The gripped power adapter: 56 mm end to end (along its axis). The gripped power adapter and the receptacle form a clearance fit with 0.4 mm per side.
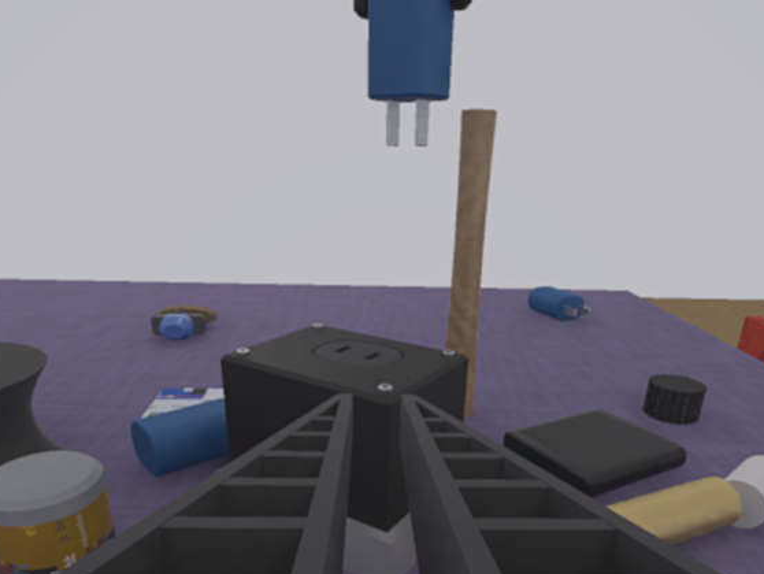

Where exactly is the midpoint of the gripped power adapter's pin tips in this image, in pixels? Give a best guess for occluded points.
(406, 146)

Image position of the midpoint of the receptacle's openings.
(357, 352)

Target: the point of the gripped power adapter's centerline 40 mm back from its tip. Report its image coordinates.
(410, 16)

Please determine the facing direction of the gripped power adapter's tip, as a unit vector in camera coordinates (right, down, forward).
[-0.02, 0.92, 0.40]

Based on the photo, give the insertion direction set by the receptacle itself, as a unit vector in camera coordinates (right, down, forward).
[-0.02, 0.92, 0.40]

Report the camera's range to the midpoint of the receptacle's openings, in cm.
20.4 cm

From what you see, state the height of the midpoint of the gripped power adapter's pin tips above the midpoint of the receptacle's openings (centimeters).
6.68 cm

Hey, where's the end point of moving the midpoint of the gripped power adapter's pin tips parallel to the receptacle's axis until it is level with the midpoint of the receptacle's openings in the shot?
(400, 324)

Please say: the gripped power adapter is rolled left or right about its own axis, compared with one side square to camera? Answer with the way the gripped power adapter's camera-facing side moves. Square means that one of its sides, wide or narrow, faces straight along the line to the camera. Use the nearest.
left

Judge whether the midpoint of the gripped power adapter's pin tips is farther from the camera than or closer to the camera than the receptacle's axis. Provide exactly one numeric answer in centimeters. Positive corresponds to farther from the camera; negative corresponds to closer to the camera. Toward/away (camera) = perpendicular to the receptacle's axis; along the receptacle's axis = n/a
3.85

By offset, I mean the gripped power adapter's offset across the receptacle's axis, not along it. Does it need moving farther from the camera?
No.
